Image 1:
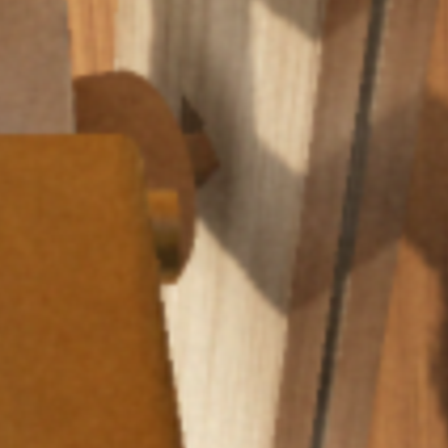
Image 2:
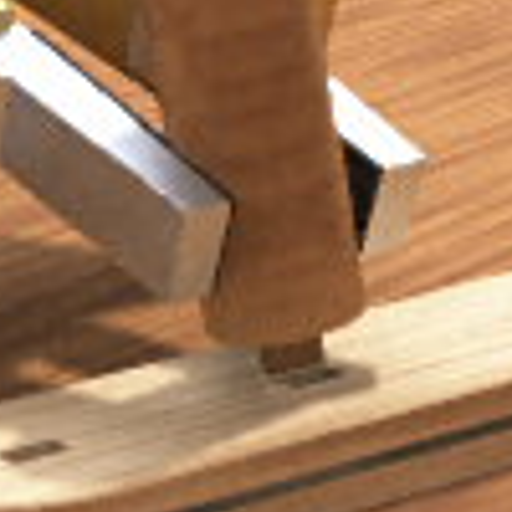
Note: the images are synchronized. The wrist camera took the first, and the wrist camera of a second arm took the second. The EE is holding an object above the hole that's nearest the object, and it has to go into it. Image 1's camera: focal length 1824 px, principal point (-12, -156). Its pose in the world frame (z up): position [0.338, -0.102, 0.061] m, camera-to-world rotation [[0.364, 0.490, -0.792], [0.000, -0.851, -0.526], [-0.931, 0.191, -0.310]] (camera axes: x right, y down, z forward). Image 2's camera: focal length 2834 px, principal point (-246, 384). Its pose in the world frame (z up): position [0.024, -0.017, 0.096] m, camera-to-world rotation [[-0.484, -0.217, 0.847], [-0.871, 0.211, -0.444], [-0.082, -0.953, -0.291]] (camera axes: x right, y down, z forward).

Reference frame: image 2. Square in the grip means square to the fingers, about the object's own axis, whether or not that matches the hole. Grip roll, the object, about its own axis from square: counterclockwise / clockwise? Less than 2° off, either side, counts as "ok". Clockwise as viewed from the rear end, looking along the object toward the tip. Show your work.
Across its tip, its midline runs from (265, 372) to (323, 359)
Square in the fingers, that would run from (271, 376) to (317, 356)
So it's rolled about 26° clockwise
Answer: Clockwise

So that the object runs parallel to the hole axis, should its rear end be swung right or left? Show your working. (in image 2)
Tip at (294, 366)
30 mm back along its center line: (243, 88)
If it were straight, that would be at (286, 80)
The difference has a component of 43.3 px left
At about 10.15 px/mm, that's 43.3 / 10.15 = 4.3 mm
Its rear end leans asin(4.3 / 30) = 8° that way, so its tip points right
Answer: Right

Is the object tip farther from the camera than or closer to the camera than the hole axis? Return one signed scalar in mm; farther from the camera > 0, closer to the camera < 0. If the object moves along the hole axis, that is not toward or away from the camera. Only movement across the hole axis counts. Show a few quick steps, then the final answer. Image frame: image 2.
Image 2: tip at (294, 366), hole at (311, 377)
Image 1: tip at (199, 165), hole at (190, 141)
Let g be the gap along the axis, d the offset away from image 2's camera, and s the offset to the right in image 2
s ≈ -1.6 mm
In image 2 it looks 1.2 mm out along the axis: 0.95 g + 0.3 d = 1.2
In image 1 it looks 1.9 mm across the axis (down is positive): 0.99 d + 0.11 s = 1.9
Solving: g = 0.6 mm, d = 2.1 mm
Answer: +2.1

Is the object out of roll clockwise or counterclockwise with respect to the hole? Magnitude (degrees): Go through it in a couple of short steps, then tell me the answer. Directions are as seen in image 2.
Across its tip, its midline runs from (265, 372) to (323, 359)
Matched to the hole, that would run from (271, 376) to (317, 356)
So it's rolled about 26° clockwise
Answer: Clockwise, 26°

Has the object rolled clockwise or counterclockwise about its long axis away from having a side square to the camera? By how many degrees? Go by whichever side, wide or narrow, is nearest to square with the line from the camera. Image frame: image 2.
Can't tell exactly from this view: somewhere between 19° clockwise and 21° counterclockwise. A closer look or another angle would help.

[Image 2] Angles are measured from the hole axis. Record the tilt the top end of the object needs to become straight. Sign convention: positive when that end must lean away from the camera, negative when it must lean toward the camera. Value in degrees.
2°

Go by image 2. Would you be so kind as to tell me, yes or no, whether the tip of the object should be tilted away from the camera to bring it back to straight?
No
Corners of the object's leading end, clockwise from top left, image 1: (207, 130), (221, 165), (191, 198), (177, 164)
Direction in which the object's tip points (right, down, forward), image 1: [0.90, -0.10, 0.42]
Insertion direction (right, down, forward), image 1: [0.93, -0.19, 0.31]
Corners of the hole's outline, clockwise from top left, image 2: (272, 380), (325, 366), (349, 374), (296, 388)
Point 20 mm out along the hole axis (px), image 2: (306, 187)
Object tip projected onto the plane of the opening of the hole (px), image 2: (294, 371)
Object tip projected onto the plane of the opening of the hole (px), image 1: (205, 163)
